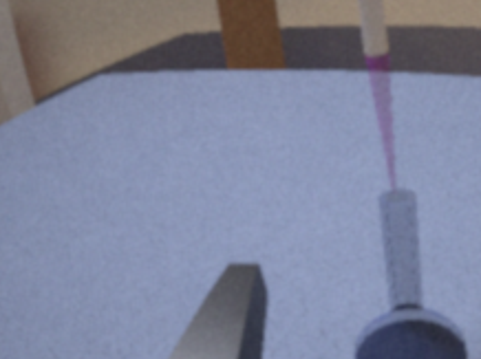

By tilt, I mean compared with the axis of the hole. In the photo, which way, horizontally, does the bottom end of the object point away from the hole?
Right

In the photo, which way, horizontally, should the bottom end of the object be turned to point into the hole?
Left

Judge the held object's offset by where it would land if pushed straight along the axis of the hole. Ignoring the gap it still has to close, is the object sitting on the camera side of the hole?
No

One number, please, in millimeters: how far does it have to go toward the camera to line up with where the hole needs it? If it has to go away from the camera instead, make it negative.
+2 mm
